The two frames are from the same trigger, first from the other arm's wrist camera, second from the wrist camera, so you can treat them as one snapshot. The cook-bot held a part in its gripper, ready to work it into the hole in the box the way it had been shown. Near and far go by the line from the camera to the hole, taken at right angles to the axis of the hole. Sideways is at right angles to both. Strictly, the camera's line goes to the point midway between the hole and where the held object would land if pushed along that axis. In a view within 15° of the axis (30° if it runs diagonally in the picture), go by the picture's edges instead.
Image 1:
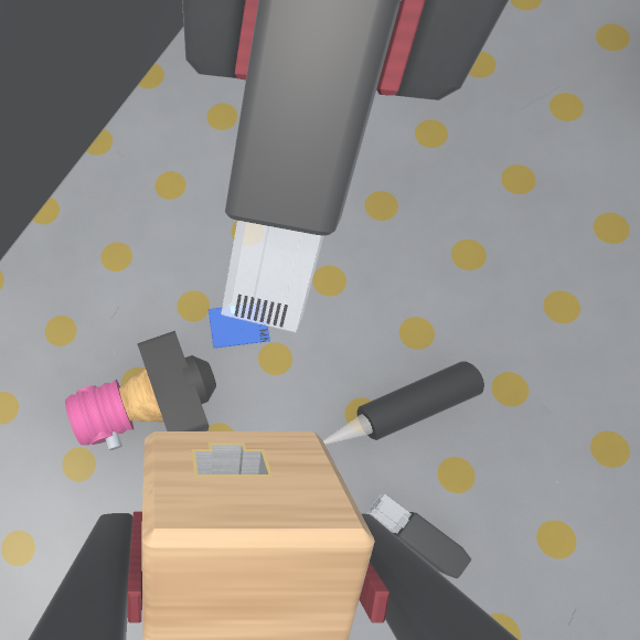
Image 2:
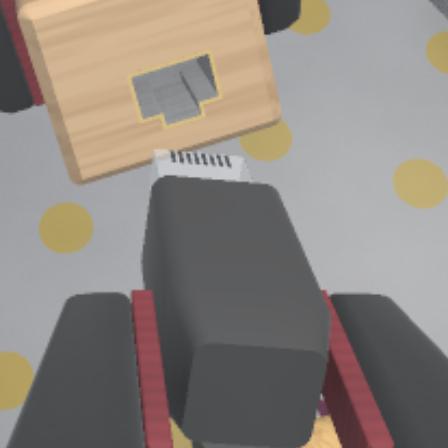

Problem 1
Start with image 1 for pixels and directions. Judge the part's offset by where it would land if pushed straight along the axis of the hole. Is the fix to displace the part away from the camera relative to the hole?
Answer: No
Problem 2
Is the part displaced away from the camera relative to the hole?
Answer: Yes
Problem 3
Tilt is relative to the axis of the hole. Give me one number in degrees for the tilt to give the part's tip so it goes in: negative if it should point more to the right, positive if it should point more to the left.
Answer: -6°
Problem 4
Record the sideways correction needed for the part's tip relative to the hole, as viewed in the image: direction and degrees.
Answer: Right, 6°
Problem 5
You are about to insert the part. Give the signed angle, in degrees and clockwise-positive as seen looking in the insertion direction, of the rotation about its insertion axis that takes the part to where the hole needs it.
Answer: -22°
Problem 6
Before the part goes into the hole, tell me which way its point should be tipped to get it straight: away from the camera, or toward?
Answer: Toward
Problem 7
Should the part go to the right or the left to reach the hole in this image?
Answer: The left
